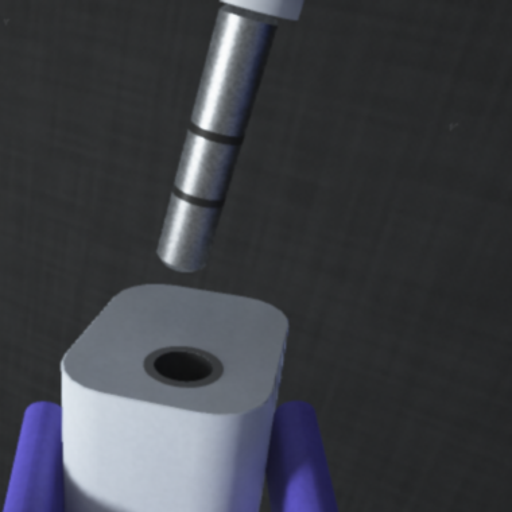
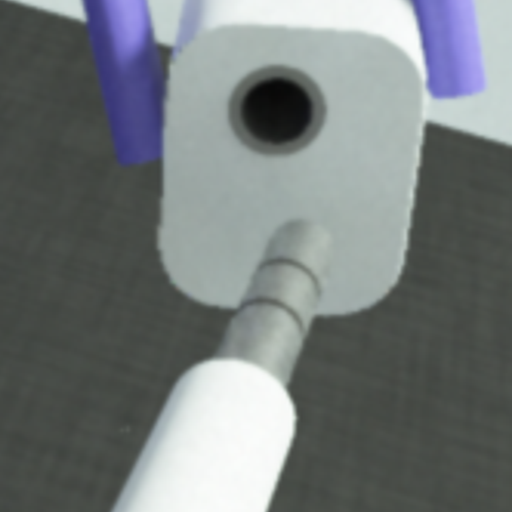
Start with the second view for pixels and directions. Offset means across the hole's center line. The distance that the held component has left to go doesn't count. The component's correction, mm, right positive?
-2.8 mm
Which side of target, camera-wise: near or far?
Far.
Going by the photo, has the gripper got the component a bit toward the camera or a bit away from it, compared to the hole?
A bit away from the camera, 10.0 mm.
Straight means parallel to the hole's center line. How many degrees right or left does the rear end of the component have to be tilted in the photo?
11° right.
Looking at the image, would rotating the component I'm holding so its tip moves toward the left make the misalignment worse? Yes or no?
No
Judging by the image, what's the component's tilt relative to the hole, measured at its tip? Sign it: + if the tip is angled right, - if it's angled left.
11°
